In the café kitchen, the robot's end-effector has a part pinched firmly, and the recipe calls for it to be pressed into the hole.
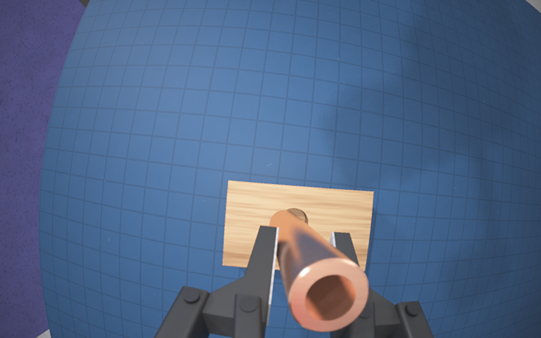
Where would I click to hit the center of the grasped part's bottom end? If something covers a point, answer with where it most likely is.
(284, 224)
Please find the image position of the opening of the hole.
(293, 223)
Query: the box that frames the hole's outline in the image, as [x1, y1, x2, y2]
[278, 208, 308, 237]
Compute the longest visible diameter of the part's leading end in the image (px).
30 px
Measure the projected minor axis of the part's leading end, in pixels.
29 px
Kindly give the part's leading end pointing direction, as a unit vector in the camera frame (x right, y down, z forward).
[-0.04, 0.06, 1.00]
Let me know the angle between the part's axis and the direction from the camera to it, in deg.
10°
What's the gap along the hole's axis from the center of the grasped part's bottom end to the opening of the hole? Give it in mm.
Hard to tell from nearly end-on: roughly 0 to 15 mm. A look from the side would help.
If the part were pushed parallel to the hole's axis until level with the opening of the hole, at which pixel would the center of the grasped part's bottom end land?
(284, 224)
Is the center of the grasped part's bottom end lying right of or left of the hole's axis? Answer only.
Left
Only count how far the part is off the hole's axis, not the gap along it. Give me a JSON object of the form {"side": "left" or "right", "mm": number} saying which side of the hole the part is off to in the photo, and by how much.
{"side": "left", "mm": 6}
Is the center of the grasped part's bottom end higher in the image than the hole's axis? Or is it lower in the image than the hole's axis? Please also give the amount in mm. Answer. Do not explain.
Lower, 1 mm
